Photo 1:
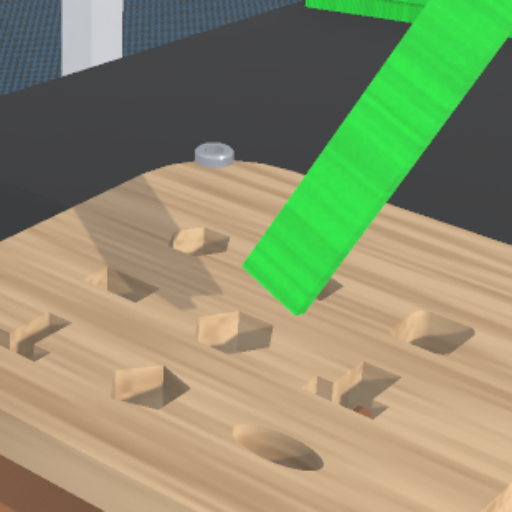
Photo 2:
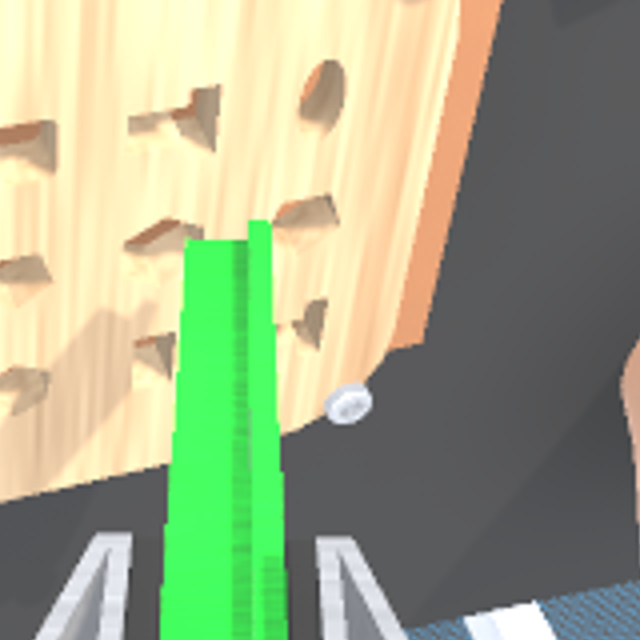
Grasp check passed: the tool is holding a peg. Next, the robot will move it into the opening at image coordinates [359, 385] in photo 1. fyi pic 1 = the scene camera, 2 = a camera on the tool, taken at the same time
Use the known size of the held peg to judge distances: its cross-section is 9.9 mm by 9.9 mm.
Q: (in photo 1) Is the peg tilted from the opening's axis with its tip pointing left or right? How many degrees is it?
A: Left, 29.5°
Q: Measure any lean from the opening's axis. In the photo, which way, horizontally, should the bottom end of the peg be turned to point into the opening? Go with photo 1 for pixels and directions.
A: Right
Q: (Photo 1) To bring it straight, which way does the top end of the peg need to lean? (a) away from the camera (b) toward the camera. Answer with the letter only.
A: b
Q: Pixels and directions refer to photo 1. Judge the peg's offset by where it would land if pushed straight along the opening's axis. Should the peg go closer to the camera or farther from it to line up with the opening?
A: Closer
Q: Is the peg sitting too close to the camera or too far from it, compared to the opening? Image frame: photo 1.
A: Too far
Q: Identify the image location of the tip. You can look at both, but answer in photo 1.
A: (285, 288)
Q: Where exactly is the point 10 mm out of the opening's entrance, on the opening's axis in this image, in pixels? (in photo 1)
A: (366, 320)
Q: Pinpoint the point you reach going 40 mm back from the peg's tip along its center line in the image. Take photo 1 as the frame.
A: (466, 39)
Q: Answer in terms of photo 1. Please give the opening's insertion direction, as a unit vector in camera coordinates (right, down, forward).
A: [-0.02, 0.90, 0.44]
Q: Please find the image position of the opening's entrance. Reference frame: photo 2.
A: (173, 128)
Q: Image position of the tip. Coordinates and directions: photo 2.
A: (227, 258)
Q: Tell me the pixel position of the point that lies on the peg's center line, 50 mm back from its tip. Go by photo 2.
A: (224, 482)
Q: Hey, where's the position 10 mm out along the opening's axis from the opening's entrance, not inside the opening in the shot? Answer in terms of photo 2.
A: (201, 185)
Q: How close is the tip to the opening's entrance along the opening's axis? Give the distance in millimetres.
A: 12.2 mm
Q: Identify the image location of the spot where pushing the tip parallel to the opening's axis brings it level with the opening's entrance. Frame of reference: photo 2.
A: (193, 188)
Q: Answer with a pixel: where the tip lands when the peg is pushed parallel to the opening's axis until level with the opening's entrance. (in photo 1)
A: (279, 367)
